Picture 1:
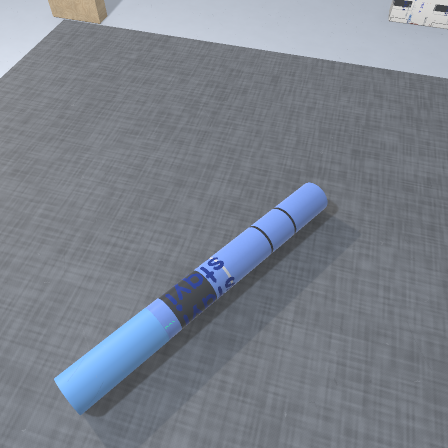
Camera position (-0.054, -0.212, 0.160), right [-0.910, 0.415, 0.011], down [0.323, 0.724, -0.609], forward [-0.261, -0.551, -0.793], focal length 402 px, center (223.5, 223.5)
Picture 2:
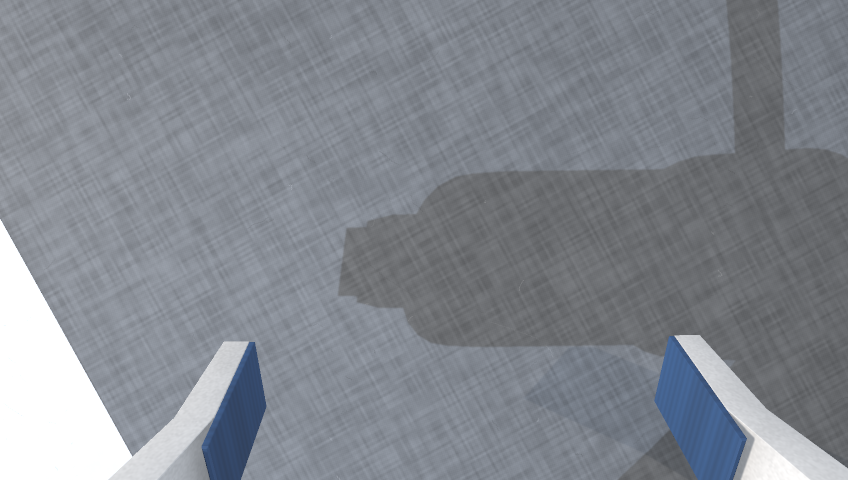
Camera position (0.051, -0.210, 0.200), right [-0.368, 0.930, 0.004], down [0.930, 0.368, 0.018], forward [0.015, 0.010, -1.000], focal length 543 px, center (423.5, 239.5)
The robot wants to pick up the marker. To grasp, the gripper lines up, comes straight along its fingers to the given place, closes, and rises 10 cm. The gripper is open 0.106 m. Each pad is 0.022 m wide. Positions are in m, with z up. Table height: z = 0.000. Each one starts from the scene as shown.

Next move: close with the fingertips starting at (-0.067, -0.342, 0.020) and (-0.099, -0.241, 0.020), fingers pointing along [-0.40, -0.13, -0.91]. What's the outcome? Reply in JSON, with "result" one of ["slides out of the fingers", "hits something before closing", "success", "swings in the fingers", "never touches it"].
{"result": "slides out of the fingers"}

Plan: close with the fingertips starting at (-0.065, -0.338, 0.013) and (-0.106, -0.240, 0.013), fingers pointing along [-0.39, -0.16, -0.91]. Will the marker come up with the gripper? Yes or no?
Yes

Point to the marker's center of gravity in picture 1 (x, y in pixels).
(211, 279)

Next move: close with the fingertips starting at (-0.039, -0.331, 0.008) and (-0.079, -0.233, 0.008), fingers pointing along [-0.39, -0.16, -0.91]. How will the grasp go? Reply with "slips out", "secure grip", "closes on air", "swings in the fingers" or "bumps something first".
secure grip

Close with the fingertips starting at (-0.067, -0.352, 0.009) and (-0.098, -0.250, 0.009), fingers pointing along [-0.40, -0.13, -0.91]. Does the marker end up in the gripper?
Yes

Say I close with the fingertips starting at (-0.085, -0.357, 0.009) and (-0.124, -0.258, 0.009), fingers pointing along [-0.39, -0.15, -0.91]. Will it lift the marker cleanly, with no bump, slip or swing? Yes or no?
Yes

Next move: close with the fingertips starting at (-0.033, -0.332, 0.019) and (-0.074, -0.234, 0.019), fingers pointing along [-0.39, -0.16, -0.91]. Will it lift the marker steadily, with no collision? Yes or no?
No

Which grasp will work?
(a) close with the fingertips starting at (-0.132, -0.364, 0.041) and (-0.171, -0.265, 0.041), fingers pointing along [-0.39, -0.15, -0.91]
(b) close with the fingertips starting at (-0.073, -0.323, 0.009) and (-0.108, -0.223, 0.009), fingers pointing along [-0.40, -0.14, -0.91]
(b)

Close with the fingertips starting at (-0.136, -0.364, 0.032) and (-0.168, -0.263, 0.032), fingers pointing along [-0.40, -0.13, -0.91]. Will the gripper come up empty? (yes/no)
yes
